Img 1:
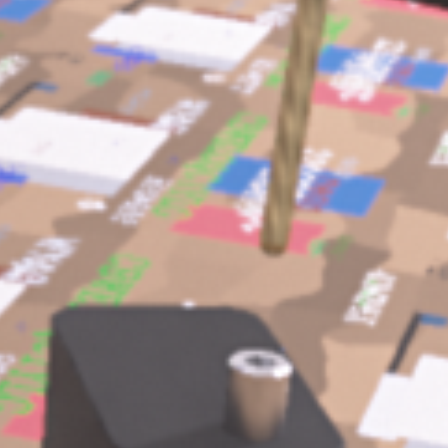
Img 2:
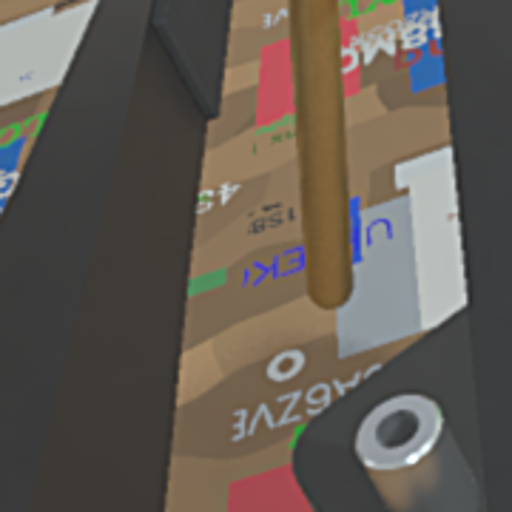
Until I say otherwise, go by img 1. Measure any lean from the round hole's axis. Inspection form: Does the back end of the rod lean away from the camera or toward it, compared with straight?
The back end leans 19.9° away from the camera.
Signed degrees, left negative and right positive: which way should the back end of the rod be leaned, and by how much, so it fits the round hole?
-2.9°
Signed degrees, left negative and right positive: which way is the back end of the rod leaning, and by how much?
+2.9°
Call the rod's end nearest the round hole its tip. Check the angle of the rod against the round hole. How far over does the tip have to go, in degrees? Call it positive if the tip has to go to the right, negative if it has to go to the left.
+2.9°
